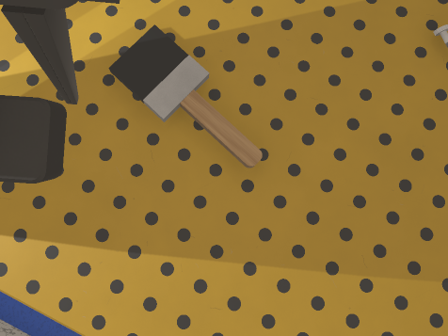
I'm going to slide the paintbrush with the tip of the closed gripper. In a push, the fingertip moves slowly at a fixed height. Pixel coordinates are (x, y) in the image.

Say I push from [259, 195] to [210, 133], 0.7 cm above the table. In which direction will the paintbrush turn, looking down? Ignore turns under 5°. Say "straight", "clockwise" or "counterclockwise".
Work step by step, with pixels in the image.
In the image, it goes mostly up.
The center of mass is at [179, 91].
The push's line passes through the center of mass.
Pushing up, through the center of mass, slides it with almost no turn.
Answer: straight
